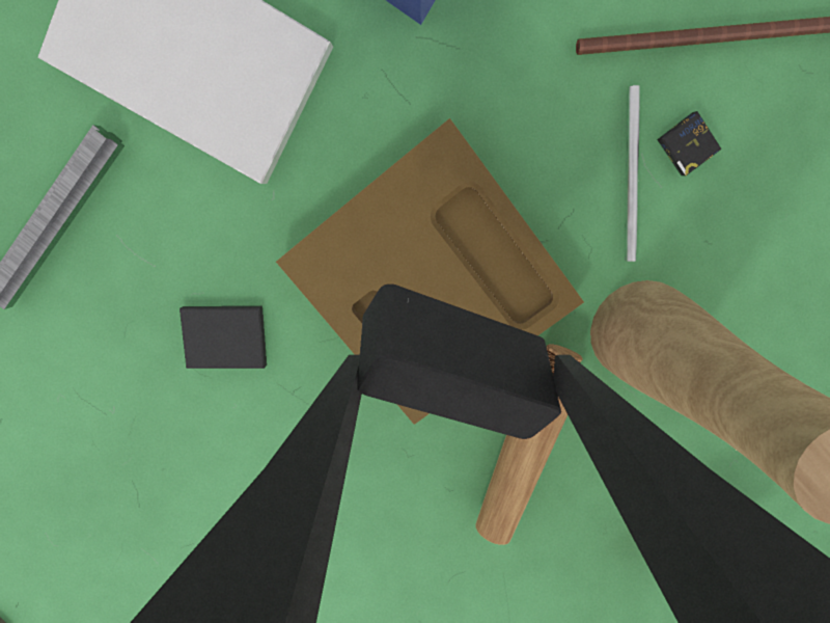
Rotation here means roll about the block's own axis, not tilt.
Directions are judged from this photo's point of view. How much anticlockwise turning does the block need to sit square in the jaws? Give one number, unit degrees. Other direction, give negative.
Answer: 26.6
